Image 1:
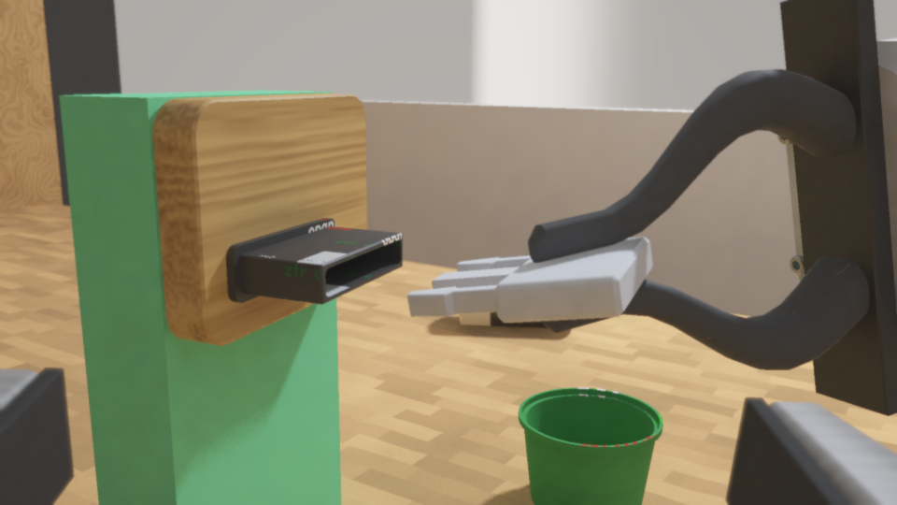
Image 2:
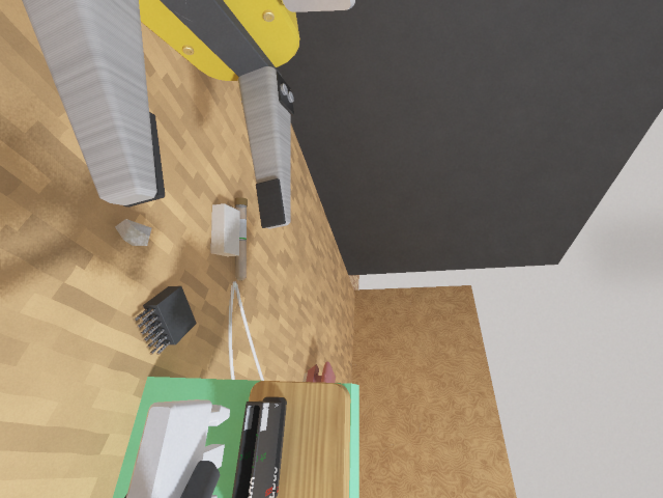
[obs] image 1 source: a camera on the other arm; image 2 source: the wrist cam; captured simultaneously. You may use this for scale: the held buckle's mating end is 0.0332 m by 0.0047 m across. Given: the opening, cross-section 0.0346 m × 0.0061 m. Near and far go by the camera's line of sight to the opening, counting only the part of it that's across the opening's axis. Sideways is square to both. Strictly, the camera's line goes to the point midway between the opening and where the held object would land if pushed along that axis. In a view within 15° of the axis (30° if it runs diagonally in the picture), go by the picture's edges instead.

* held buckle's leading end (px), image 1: (438, 287)
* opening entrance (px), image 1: (366, 265)
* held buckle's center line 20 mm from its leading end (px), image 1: (526, 280)
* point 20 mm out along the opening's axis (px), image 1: (448, 275)
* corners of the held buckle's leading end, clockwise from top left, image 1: (406, 294), (461, 261), (464, 280), (410, 317)
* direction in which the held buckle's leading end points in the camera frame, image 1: [-0.91, 0.08, 0.40]
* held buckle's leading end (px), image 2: (217, 454)
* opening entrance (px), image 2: (247, 452)
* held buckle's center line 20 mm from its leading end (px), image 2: (189, 467)
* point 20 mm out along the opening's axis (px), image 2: (219, 461)
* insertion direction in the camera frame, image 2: [0.24, 0.43, 0.87]
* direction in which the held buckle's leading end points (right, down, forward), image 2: [0.06, 0.42, 0.90]
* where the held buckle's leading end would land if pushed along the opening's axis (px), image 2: (242, 447)
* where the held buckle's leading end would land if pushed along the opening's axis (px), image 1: (363, 278)
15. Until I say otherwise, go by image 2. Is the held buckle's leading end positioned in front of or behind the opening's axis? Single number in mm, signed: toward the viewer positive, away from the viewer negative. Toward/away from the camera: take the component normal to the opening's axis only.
-1.9
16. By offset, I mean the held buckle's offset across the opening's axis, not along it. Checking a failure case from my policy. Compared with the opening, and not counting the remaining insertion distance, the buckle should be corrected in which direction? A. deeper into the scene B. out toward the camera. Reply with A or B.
B
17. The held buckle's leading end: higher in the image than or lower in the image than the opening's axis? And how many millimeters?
2.2 mm higher
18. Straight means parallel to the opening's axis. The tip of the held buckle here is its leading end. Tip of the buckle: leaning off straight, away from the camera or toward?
Away
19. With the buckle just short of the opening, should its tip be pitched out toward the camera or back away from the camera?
Out toward the camera
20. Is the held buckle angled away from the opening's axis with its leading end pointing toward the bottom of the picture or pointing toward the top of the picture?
up
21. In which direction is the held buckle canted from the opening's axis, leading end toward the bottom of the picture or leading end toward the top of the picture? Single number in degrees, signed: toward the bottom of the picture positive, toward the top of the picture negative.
-4
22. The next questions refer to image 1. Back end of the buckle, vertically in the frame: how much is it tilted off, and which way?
10°, up
